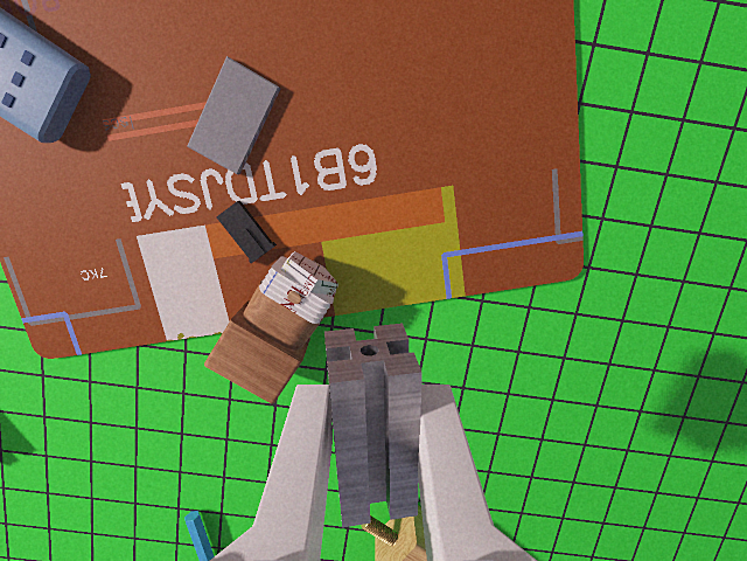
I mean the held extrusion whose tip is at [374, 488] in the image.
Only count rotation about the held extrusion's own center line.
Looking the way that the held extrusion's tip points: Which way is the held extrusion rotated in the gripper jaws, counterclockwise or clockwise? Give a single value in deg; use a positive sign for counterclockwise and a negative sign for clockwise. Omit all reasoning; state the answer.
9
